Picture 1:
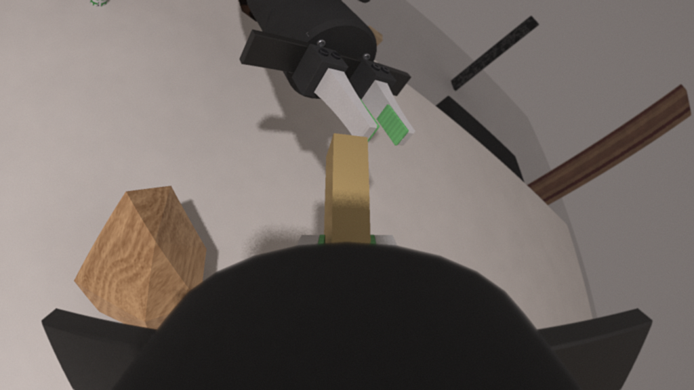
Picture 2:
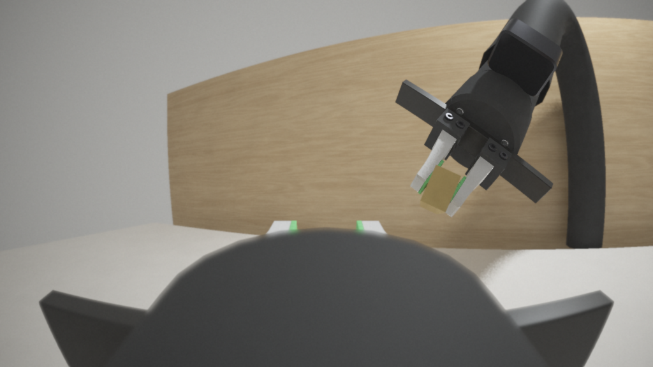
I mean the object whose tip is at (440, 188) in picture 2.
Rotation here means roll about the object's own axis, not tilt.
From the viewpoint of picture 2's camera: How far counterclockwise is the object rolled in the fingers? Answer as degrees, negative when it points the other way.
12
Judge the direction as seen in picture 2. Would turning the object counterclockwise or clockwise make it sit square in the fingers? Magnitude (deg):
12° clockwise
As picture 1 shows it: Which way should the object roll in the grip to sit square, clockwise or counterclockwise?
Counterclockwise
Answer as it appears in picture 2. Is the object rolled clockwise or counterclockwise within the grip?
Counterclockwise
